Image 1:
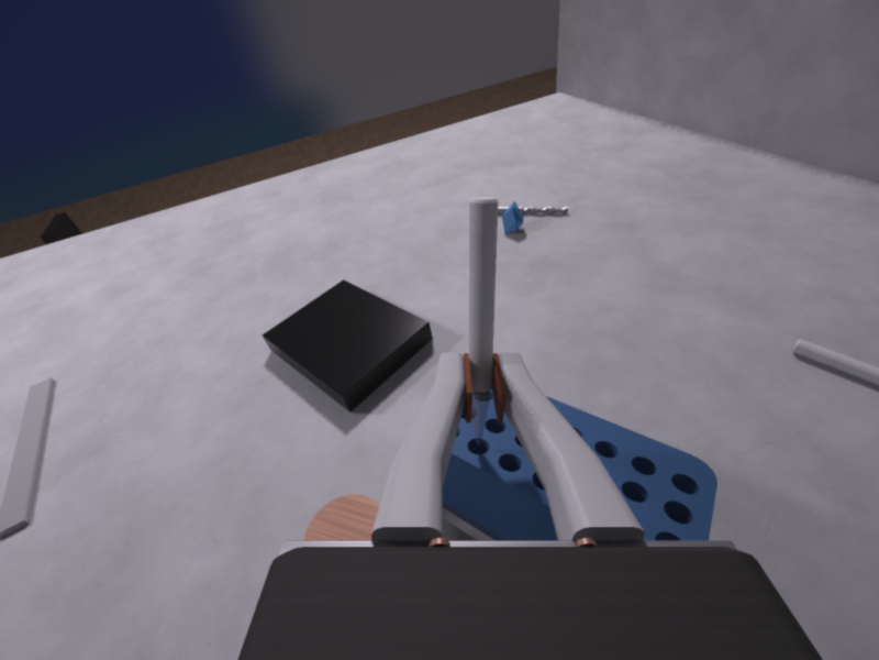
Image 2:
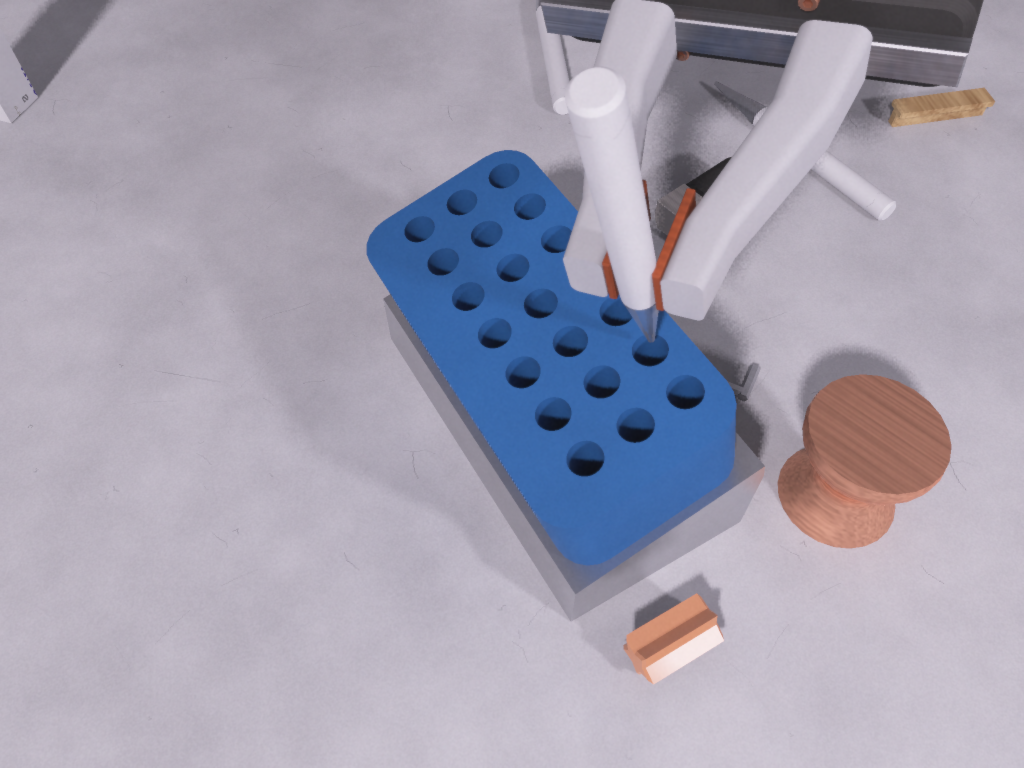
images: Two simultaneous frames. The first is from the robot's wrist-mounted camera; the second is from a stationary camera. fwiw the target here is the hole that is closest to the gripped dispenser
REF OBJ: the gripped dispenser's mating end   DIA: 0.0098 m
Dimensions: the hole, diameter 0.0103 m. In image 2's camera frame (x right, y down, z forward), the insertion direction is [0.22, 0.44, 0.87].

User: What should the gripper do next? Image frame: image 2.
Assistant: Tilt the gripped dispenser's tail end 6° farther from the camera, pivoting on its tip. Move the gripped dispenser 0.7 mm left and 1.4 mm closer to the camera. Then push it straight in.
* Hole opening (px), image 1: (478, 446)
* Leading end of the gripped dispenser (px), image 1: (478, 443)
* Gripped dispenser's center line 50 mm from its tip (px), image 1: (480, 345)
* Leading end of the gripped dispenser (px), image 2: (651, 339)
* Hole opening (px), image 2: (650, 350)
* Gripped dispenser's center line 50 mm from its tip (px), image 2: (631, 254)
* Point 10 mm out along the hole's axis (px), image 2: (647, 332)
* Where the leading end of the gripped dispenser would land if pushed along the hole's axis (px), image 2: (652, 345)
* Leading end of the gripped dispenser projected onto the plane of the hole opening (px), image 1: (478, 448)

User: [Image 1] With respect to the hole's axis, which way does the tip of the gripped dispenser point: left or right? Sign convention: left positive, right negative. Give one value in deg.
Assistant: -2

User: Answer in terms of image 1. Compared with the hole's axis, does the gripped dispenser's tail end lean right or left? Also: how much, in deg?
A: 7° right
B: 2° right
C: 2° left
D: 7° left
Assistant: C
